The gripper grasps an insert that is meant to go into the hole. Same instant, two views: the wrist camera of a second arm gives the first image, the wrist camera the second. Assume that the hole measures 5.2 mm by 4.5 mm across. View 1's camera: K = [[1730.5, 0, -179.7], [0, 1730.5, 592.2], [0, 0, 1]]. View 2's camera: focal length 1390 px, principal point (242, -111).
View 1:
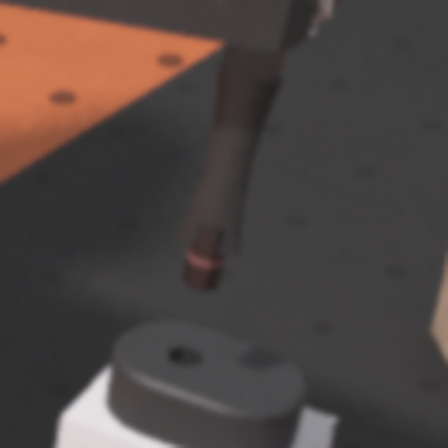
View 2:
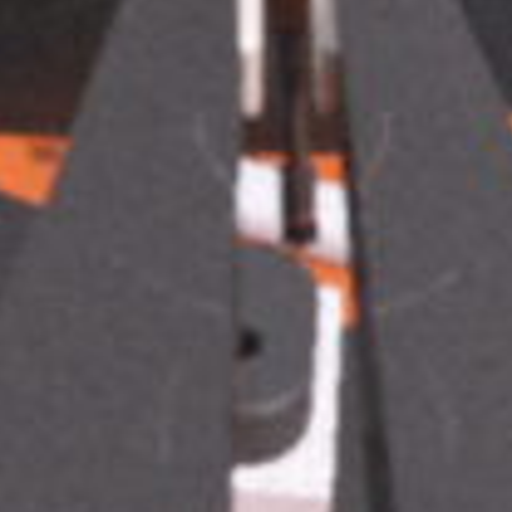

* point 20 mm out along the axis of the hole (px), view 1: (212, 222)
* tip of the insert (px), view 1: (199, 284)
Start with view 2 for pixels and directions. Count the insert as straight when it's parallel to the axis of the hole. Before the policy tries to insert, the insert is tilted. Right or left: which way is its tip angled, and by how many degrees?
Right, 5 degrees
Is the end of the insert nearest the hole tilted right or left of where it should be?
right
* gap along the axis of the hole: 14.4 mm
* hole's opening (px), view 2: (241, 343)
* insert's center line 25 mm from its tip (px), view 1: (246, 91)
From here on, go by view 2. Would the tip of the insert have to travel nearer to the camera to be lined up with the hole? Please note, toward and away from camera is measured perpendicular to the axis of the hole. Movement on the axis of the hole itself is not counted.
yes
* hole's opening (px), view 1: (185, 356)
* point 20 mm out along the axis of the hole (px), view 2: (247, 199)
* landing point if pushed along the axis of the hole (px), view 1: (180, 379)
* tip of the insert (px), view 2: (300, 235)
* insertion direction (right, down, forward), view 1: [-0.04, 0.76, 0.65]
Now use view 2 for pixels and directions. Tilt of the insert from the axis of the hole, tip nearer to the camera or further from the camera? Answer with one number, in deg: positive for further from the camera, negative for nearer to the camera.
-1
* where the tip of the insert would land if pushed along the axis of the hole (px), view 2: (293, 336)
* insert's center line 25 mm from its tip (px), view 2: (289, 35)
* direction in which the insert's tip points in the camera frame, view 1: [-0.09, 0.80, 0.59]
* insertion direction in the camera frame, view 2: [-0.03, 0.89, 0.45]
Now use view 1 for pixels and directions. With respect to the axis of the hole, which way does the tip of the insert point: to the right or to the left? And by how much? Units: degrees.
left, 2 degrees
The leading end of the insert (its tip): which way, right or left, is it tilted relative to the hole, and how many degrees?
Left, 2°
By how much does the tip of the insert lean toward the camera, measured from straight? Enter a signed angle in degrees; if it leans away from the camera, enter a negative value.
5°
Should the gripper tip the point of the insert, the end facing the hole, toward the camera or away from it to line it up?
Away from it
